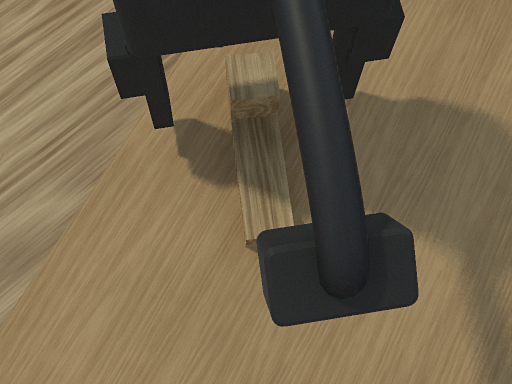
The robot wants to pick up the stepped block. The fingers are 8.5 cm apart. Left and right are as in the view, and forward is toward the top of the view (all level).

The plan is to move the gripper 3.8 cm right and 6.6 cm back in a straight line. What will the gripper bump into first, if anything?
Nothing
